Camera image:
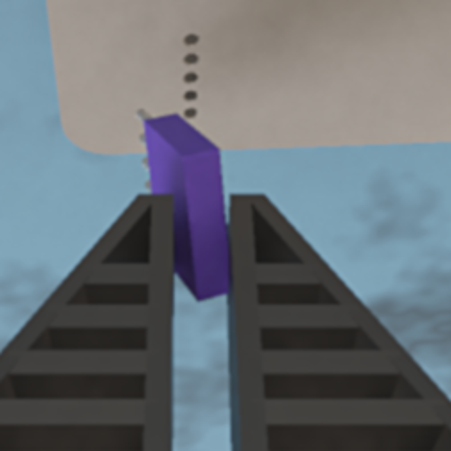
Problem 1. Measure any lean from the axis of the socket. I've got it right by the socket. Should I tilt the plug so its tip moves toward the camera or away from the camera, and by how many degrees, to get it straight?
Tip toward the camera, 26°

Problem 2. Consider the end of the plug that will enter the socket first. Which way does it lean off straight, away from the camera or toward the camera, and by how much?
Away from the camera, 26°

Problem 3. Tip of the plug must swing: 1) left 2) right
2

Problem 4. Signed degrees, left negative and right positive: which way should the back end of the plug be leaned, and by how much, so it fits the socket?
-18°

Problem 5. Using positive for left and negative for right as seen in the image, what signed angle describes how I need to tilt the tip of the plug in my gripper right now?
-18°

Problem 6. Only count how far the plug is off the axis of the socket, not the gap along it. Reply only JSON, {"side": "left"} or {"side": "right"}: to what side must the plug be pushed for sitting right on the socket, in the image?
{"side": "right"}

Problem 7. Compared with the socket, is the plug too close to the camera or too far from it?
Too far
